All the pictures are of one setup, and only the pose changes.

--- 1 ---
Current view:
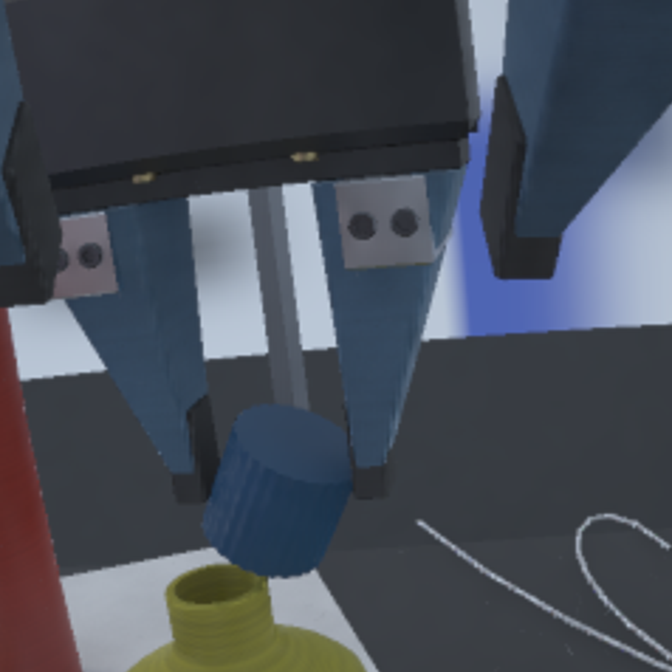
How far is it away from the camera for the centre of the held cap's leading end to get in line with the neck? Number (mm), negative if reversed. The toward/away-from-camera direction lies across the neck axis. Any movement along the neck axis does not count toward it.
-3.7
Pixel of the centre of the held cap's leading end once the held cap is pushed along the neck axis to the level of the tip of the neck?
(268, 569)

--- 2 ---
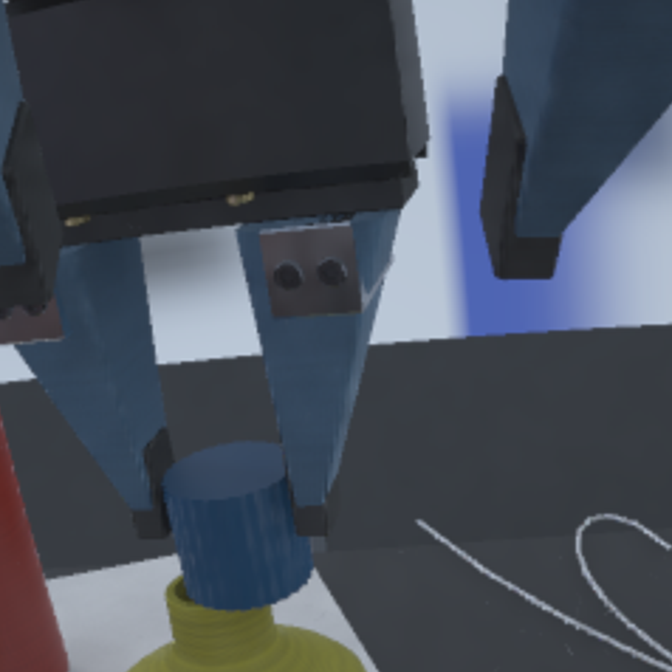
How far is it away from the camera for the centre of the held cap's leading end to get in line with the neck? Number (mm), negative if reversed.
+4.1
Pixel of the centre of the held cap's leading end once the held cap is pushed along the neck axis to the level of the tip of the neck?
(251, 585)

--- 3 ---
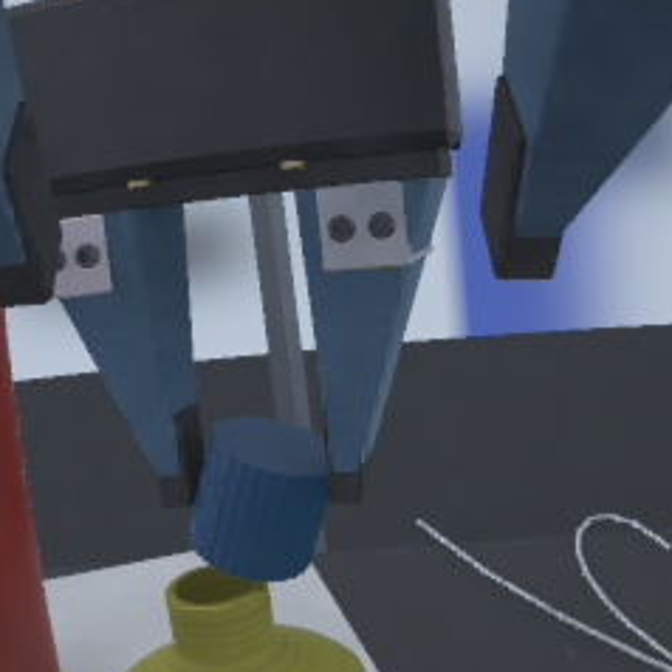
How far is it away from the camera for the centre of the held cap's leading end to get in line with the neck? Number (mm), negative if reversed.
-5.4
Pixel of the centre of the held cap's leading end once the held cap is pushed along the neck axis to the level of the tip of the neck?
(252, 568)

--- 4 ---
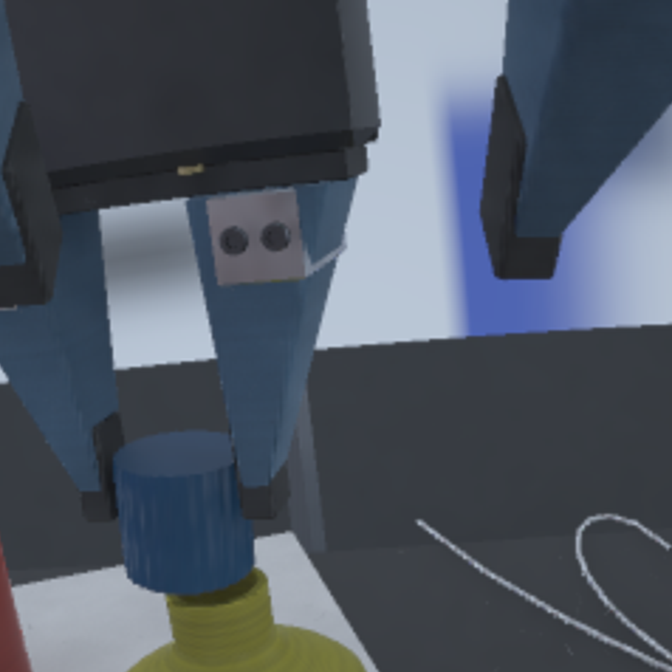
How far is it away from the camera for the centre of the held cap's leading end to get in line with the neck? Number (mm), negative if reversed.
+3.1
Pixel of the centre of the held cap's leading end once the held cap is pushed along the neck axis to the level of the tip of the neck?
(195, 593)

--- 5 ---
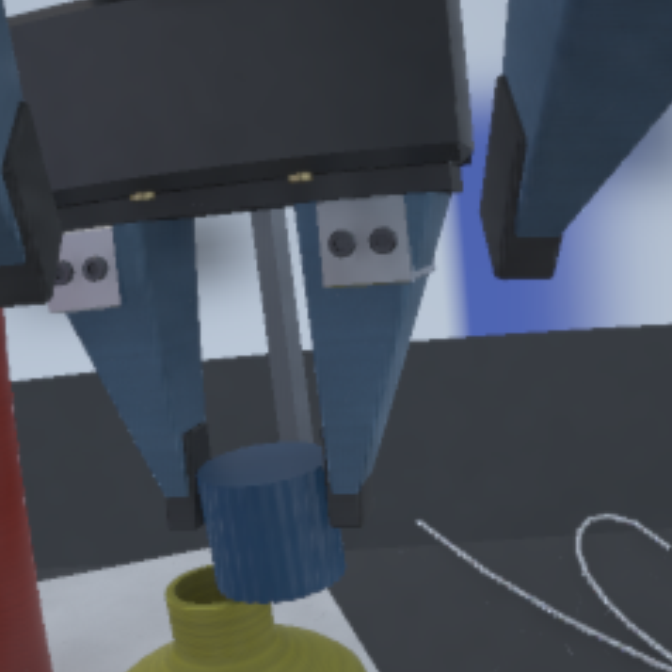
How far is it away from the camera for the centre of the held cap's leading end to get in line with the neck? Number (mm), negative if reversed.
+4.7
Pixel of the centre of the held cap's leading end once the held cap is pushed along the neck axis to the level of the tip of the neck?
(282, 582)

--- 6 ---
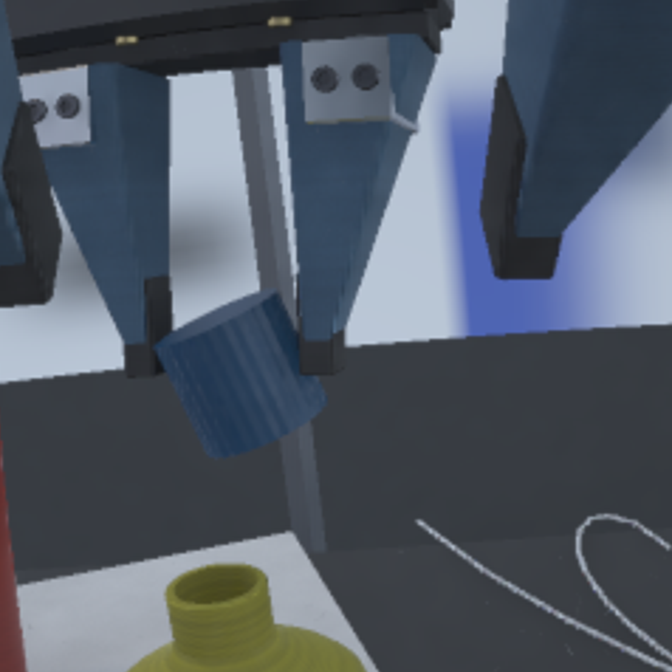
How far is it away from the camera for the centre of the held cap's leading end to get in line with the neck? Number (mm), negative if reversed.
-2.5
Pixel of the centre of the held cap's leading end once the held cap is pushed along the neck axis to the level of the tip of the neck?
(286, 568)

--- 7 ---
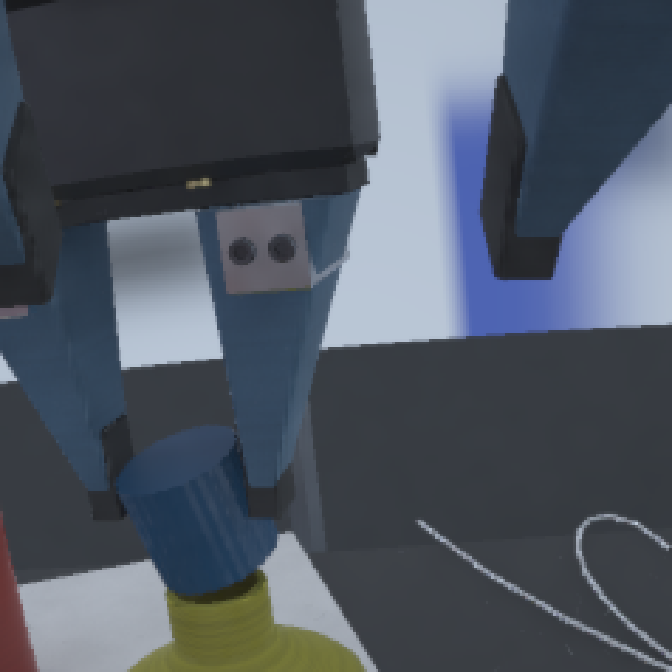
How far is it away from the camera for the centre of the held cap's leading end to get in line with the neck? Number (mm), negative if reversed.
-5.1
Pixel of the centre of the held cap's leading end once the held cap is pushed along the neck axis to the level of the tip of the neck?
(222, 573)

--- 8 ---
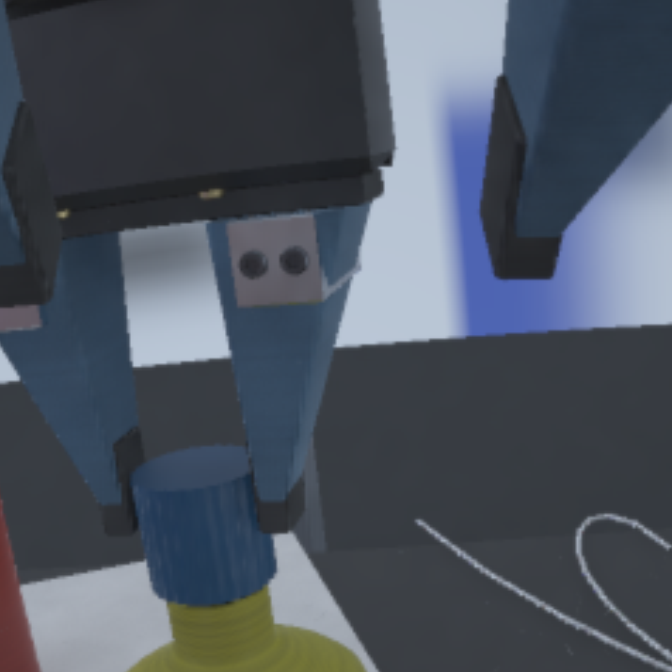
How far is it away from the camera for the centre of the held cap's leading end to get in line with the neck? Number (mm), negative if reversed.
0.0
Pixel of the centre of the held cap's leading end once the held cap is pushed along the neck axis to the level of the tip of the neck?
(215, 584)
